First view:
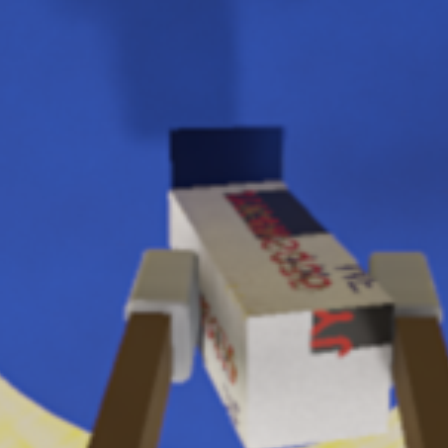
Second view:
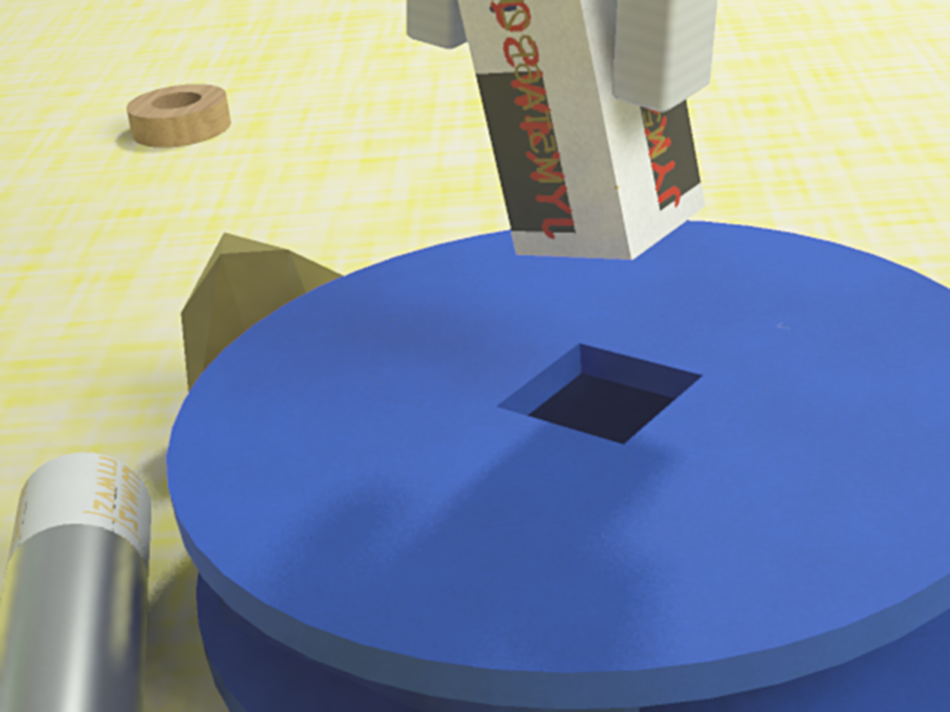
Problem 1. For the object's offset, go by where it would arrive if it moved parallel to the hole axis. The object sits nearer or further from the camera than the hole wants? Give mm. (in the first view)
Further, 1.6 mm.

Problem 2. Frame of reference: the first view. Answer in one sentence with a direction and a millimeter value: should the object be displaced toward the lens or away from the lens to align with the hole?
It should be displaced 1.6 mm toward the lens.

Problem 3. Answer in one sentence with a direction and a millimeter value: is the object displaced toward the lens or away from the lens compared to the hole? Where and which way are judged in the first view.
It is displaced 1.6 mm away from the lens.

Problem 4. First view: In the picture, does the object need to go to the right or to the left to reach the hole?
It needs to go to the right.

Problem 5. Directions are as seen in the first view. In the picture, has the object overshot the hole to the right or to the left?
It has overshot to the left.

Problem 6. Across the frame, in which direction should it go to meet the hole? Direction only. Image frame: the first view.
right

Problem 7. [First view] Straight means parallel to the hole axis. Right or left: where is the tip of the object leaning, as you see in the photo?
left

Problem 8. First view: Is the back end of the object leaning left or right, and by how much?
Right, 9°

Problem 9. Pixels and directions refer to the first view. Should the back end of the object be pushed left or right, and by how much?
Left, 9°
